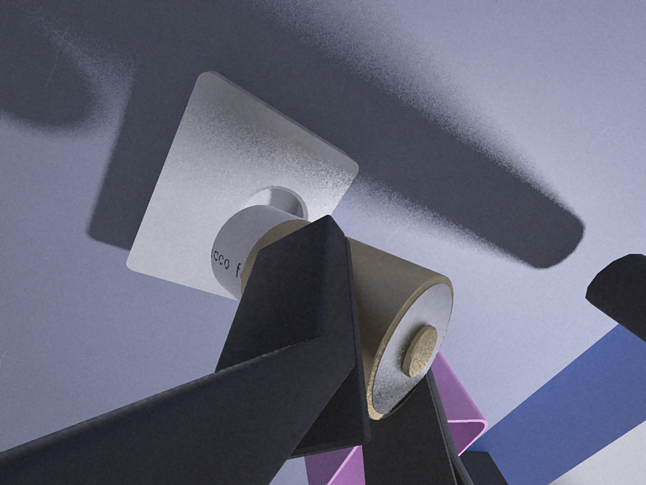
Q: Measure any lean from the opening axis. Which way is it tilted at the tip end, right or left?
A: left
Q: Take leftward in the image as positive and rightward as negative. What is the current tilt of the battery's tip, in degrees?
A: 30°
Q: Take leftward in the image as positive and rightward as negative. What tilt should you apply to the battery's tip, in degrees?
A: -30°
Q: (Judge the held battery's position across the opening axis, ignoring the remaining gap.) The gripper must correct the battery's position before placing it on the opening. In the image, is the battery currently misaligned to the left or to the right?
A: To the left
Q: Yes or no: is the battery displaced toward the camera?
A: Yes
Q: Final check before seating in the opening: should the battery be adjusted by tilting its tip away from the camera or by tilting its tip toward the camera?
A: It should be adjusted by tilting its tip 5° toward the camera.
